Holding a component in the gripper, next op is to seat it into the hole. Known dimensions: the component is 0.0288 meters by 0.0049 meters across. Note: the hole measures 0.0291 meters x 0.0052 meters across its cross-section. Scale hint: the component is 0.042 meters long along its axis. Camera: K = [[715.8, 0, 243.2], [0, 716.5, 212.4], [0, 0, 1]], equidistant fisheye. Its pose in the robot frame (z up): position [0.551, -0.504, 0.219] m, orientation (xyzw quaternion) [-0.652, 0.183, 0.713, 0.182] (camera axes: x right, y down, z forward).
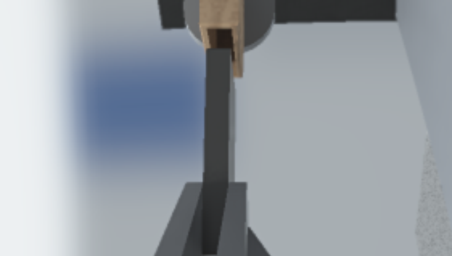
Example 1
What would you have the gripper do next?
It's lined up and straight, so guide it straight in.

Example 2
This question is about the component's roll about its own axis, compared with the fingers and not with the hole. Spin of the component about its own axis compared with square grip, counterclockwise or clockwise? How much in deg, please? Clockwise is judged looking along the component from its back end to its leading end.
0.0 degrees

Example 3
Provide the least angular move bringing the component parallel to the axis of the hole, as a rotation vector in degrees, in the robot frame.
[0, 0, 0]

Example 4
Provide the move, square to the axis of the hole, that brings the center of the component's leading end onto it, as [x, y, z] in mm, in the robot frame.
[-0.1, 0.0, -0.1]

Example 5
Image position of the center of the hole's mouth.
[223, 54]

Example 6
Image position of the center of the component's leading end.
[222, 72]

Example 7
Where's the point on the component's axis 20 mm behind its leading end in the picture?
[220, 159]

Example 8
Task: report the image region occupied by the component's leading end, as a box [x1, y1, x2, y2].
[206, 47, 235, 93]

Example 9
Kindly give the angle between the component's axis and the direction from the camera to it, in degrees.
69.4

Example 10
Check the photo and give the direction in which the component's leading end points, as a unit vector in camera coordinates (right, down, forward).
[0.01, -0.99, 0.16]

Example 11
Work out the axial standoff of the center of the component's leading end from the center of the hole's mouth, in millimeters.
4

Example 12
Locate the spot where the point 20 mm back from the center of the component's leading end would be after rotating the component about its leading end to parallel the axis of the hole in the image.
[221, 159]

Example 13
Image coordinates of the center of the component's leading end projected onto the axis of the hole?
[222, 72]

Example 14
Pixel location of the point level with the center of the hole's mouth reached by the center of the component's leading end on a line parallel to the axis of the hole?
[222, 54]
